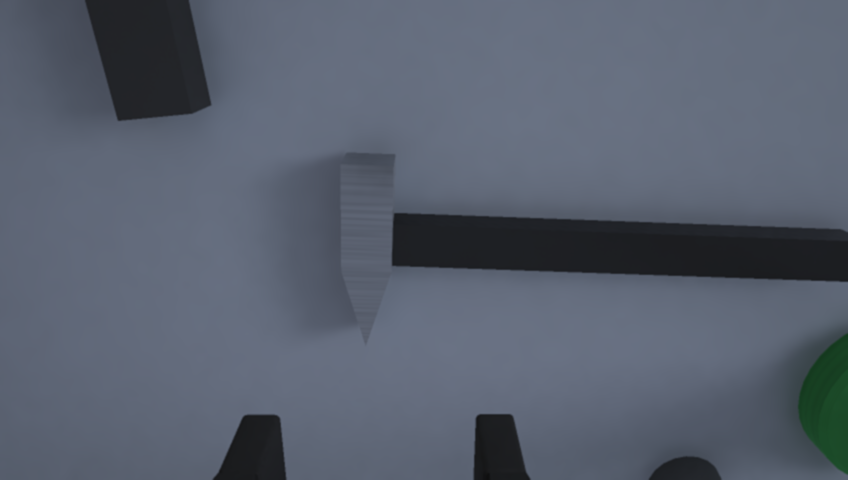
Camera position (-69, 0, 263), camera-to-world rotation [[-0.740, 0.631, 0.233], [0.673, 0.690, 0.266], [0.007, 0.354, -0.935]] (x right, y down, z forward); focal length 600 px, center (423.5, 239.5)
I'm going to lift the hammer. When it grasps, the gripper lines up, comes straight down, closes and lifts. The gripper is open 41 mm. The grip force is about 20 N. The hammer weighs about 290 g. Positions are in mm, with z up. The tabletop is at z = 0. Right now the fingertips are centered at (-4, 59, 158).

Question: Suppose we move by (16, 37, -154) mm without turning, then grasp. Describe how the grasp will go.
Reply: A finger hits the hammer on the way in.
